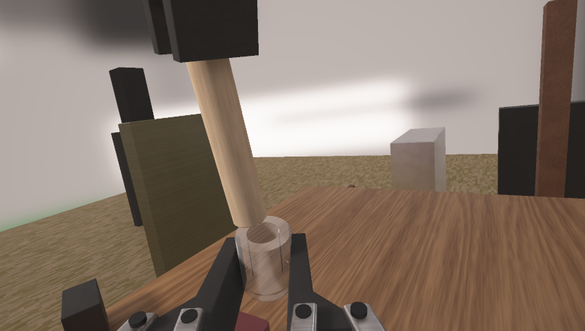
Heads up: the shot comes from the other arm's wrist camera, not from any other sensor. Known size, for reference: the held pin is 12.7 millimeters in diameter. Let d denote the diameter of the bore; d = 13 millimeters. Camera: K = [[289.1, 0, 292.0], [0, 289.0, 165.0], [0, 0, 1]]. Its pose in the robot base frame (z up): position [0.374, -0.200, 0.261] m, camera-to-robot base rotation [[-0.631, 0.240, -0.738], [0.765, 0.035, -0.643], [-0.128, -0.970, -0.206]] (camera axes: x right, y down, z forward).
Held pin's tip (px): (250, 219)
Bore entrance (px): (262, 232)
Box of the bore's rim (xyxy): [246, 222, 279, 243]
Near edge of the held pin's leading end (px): (251, 227)
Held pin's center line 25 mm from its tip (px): (233, 156)
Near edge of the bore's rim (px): (264, 243)
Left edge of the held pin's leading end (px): (236, 223)
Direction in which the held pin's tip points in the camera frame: [0.18, 0.92, 0.36]
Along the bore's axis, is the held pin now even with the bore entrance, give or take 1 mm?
No
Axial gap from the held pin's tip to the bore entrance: 8 mm
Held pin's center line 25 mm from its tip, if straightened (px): (241, 158)
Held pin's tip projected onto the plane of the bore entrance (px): (253, 237)
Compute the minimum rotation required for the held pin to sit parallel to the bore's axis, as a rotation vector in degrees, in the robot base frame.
[-8, -1, 1]
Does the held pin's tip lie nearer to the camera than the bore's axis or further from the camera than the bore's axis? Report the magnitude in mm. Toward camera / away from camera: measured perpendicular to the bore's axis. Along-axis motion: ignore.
2 mm nearer
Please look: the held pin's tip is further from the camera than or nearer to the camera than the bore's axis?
Nearer
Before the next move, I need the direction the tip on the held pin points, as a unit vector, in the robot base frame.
[-0.16, -0.06, -0.99]
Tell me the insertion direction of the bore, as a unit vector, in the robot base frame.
[-0.14, -0.21, -0.97]
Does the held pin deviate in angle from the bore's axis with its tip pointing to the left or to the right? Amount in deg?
6° right
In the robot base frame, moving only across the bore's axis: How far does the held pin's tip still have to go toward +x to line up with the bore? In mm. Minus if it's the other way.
-4
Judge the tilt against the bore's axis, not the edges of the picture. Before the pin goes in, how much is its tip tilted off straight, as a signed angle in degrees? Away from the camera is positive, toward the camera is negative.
-6°
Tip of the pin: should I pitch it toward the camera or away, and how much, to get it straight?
Away, 6°
